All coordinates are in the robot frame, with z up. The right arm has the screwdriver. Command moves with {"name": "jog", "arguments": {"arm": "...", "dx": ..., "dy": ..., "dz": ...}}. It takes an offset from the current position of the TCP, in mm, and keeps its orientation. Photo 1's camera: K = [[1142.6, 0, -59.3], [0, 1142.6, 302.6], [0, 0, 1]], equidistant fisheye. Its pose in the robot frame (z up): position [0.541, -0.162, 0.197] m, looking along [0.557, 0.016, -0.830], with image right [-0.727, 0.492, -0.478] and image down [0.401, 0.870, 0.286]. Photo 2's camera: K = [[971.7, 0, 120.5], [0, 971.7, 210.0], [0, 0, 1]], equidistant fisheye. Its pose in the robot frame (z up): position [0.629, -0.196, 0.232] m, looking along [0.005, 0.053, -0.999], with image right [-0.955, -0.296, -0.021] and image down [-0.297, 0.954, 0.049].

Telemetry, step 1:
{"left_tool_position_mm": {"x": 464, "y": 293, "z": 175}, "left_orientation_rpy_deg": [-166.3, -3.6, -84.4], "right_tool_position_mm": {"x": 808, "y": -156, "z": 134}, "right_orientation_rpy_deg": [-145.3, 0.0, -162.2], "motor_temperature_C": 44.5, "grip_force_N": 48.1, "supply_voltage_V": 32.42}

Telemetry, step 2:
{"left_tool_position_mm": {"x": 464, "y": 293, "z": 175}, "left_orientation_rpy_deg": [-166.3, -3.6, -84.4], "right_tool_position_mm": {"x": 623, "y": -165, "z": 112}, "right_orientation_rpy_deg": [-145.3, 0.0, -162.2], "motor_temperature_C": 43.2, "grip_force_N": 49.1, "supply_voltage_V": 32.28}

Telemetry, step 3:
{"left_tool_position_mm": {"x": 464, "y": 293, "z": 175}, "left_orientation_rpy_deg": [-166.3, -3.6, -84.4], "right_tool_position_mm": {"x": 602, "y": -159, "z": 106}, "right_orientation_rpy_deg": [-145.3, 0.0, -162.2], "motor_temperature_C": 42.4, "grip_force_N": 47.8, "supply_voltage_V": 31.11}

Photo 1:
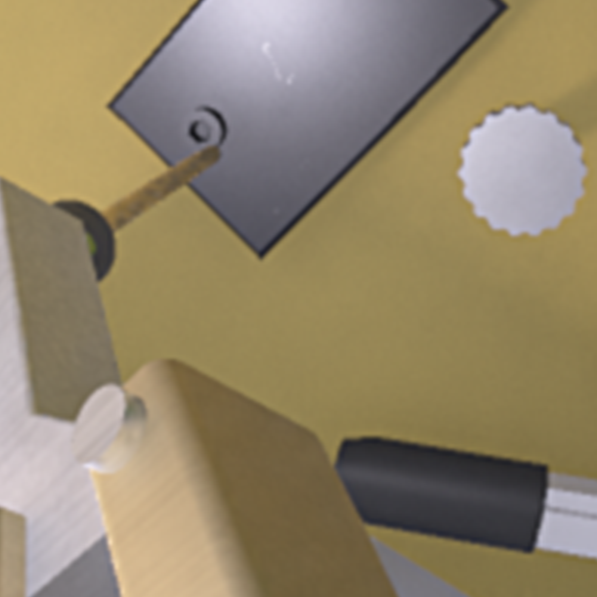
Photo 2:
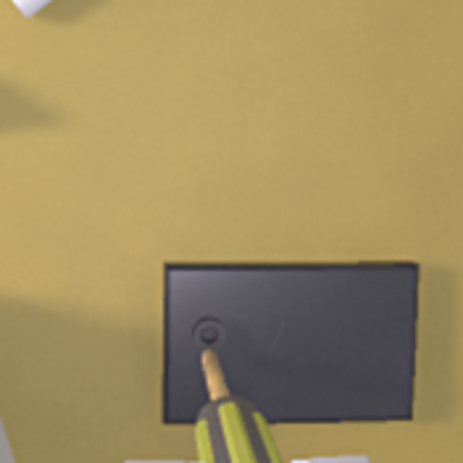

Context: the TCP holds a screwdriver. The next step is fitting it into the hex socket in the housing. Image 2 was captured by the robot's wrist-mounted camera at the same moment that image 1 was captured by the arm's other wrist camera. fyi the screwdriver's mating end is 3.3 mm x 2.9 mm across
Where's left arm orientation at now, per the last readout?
[-166.3, -3.6, -84.4]

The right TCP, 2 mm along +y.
{"name": "jog", "arguments": {"arm": "right", "dx": 0, "dy": 2, "dz": 0}}

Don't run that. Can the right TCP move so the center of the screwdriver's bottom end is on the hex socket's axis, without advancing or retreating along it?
{"name": "jog", "arguments": {"arm": "right", "dx": 1, "dy": -4, "dz": 0}}

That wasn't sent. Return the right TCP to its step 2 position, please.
{"name": "jog", "arguments": {"arm": "right", "dx": 21, "dy": -6, "dz": 6}}
